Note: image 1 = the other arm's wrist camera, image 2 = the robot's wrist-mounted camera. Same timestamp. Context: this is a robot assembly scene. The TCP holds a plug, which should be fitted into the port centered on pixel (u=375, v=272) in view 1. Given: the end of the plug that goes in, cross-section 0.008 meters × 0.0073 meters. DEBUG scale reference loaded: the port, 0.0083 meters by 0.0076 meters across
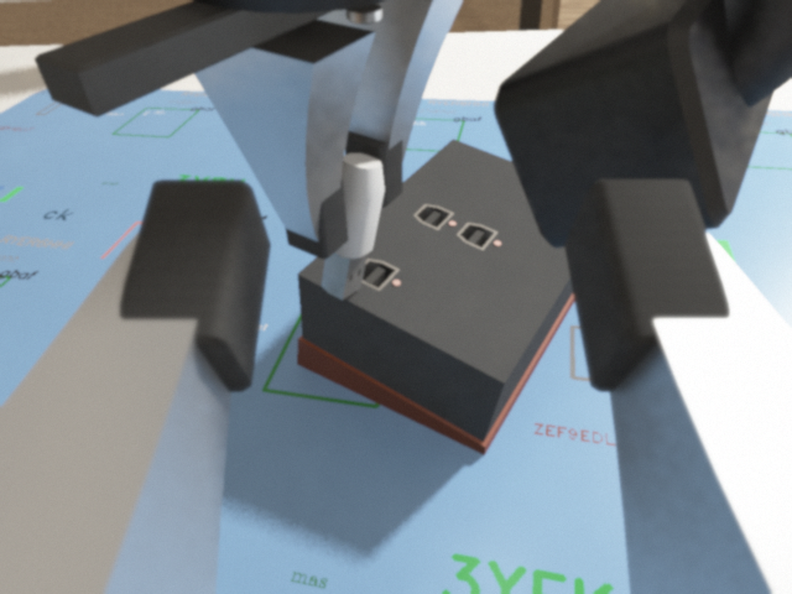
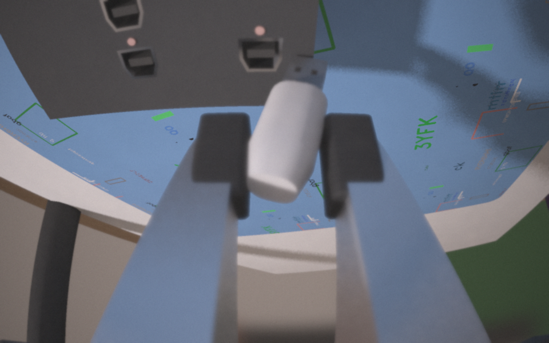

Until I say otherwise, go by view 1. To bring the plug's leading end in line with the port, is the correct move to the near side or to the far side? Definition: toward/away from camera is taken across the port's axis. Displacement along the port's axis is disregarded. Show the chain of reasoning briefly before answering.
View 1: tip at [339, 288], port at [375, 272]
View 2: tip at [309, 70], port at [260, 55]
Let g be the gap along the axis, d the offset away from view 1's camera, and s the offset to the right in view 1
s ≈ -8.9 mm
In view 1 it looks -4.4 mm out along the axis: 0.72 g + 0.69 d + 0.03 s = -4.4
In view 2 it looks 11.5 mm across the axis (right is positive): -0.78 d - 0.63 s = 11.5
Solving: g = 1.5 mm, d = -7.6 mm
Answer: Far side

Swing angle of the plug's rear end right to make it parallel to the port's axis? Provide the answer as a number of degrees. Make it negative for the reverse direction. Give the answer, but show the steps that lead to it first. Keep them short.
Tip at [339, 288]
30 mm back along its center line: [359, 175]
If it were straight, that would be at [339, 188]
The difference has a component of 19.1 px right
At about 4.67 px/mm, that's 19.1 / 4.67 = 4.1 mm
Its rear end leans asin(4.1 / 30) = 8° that way, so its tip points left
Answer: -8

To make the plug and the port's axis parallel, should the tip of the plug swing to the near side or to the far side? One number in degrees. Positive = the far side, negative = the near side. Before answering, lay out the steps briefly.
Tip at [339, 288]
30 mm back along its center line: [359, 175]
If it were straight, that would be at [339, 188]
The difference has a component of 17.7 px to the far side
At about 2.7 px/mm, that's 17.7 / 2.7 = 6.6 mm
Its rear end leans asin(6.6 / 30) = 13° that way, so its tip points to the near side
Answer: 13

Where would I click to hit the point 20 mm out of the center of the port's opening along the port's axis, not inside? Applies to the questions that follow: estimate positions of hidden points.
[378, 211]

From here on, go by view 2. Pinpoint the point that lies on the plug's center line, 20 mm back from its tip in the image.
[290, 129]

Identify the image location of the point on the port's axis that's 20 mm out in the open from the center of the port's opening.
[256, 113]

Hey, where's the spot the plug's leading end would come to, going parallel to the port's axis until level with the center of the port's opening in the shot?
[308, 66]

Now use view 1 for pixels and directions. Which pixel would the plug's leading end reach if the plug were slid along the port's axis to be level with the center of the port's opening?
[339, 292]

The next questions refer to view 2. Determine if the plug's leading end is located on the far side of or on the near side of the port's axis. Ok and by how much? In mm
3.9 mm to the far side

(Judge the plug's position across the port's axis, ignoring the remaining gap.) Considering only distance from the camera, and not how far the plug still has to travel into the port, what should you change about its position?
Move it closer to the camera
